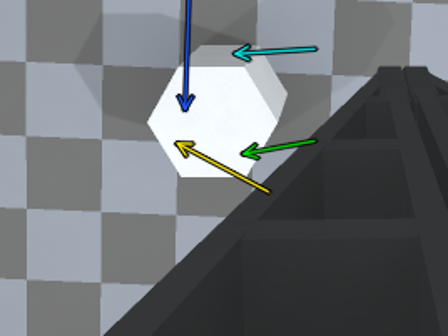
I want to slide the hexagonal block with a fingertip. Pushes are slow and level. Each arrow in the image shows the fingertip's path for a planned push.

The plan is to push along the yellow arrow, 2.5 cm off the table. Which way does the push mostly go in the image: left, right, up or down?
left

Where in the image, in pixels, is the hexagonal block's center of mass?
(222, 107)

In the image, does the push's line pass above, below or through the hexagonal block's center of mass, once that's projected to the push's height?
Below it

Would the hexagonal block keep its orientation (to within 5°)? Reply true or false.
false
